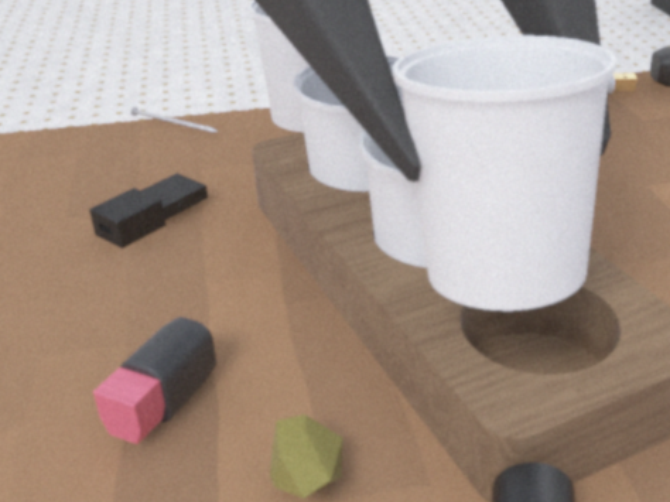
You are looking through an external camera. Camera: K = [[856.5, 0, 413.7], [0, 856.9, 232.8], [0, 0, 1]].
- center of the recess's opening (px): (539, 321)
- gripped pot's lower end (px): (506, 270)
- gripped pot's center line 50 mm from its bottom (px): (503, 84)
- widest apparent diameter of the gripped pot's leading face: 157 px
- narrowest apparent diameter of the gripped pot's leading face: 73 px
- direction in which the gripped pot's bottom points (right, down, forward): [0.06, 0.90, 0.43]
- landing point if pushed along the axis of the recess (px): (502, 337)
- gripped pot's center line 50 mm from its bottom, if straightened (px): (518, 92)
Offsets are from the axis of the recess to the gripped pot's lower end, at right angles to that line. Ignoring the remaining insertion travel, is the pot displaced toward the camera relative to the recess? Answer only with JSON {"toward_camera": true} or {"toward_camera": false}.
{"toward_camera": true}
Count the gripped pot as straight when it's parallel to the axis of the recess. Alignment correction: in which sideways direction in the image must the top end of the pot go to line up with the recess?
Right
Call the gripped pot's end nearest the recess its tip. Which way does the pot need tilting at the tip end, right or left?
Left
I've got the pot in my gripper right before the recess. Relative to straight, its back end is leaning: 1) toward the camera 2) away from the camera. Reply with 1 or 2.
2
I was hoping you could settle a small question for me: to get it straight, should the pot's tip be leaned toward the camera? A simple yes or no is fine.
No
